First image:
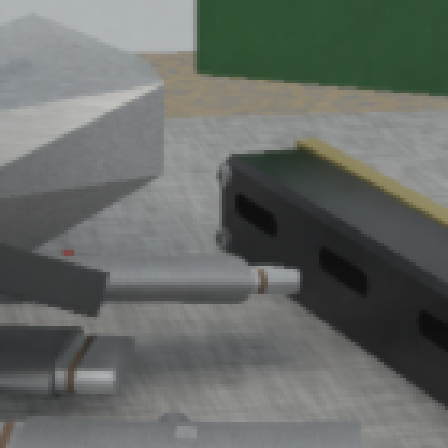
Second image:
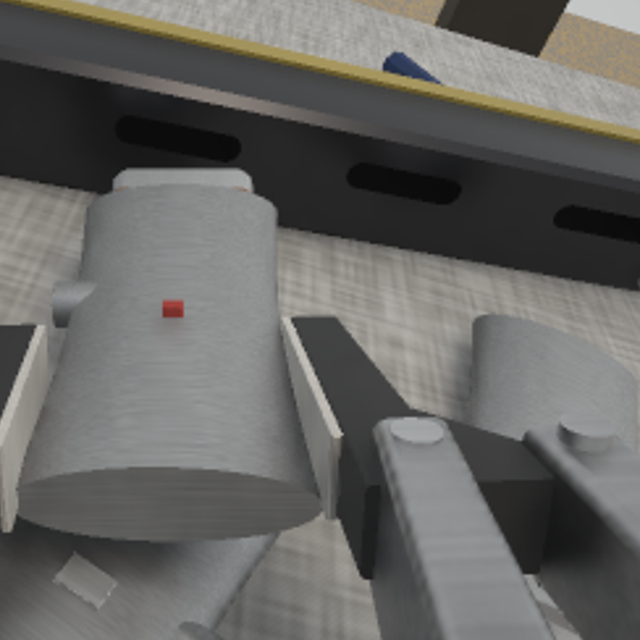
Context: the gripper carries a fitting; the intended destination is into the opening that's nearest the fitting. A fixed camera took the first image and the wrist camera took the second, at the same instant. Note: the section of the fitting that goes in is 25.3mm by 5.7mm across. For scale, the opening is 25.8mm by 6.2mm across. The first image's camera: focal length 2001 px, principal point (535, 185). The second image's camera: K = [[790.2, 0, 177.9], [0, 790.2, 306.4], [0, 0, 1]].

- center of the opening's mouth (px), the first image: (343, 271)
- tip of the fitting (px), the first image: (280, 279)
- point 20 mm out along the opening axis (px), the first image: (264, 281)
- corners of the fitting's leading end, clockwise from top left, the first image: (263, 265), (299, 270), (299, 294), (262, 288)
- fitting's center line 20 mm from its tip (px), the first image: (196, 279)
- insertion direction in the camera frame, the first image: [0.85, -0.09, 0.52]
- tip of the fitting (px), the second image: (182, 182)
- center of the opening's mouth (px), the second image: (178, 139)
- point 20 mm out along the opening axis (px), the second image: (183, 194)
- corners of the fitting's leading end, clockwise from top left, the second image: (117, 168), (248, 168), (246, 195), (119, 195)
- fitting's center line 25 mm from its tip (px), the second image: (178, 251)
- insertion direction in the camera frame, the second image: [-0.04, -0.65, 0.76]
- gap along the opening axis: 16.0 mm
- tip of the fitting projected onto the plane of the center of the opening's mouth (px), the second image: (179, 139)
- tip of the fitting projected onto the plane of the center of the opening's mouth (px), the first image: (343, 271)
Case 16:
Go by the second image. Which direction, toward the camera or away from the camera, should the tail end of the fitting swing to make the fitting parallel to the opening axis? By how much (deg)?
away, 7 degrees
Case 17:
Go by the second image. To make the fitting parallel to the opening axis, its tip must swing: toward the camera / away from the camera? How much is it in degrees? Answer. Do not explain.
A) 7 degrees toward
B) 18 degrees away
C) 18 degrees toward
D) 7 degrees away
A
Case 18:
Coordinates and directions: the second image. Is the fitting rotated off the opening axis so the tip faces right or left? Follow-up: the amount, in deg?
right, 4 degrees
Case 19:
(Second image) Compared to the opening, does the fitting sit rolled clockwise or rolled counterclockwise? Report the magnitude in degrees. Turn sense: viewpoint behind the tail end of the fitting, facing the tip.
counterclockwise, 14 degrees
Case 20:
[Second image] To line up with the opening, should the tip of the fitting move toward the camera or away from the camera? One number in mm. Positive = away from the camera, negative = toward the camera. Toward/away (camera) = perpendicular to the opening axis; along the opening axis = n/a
0.0
